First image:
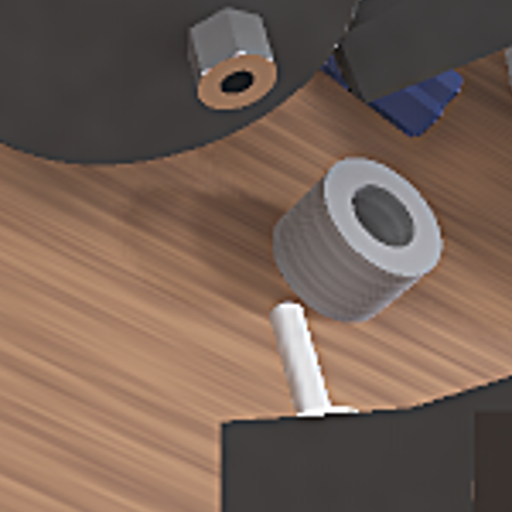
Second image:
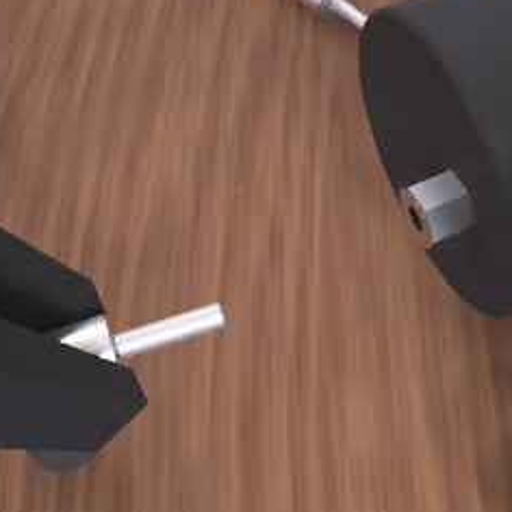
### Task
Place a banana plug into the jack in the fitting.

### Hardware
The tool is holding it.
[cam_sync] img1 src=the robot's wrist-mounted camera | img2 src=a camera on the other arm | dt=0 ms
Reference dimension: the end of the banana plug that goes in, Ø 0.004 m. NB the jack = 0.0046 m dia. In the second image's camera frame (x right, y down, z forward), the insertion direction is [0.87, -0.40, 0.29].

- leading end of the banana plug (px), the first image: (284, 309)
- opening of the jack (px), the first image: (237, 82)
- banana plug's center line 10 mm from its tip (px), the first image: (303, 376)
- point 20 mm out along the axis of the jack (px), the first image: (272, 205)
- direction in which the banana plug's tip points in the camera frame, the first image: [-0.10, -0.83, 0.55]
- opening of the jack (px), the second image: (415, 218)
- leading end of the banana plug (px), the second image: (224, 313)
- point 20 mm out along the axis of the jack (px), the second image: (301, 268)
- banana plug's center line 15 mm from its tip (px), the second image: (132, 342)
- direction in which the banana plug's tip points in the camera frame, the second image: [0.90, -0.29, 0.32]
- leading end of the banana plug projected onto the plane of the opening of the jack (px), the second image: (415, 228)
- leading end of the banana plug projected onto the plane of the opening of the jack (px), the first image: (224, 96)
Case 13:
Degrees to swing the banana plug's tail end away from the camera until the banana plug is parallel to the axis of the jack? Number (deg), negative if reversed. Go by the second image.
2
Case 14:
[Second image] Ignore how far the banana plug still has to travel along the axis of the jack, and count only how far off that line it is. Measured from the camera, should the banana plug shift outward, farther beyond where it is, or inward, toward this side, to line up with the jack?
Inward
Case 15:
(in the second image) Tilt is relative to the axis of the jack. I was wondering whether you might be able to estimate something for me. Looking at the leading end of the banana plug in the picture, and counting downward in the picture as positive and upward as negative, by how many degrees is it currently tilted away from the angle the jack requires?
+7°
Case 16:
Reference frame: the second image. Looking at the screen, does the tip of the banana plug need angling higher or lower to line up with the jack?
Higher
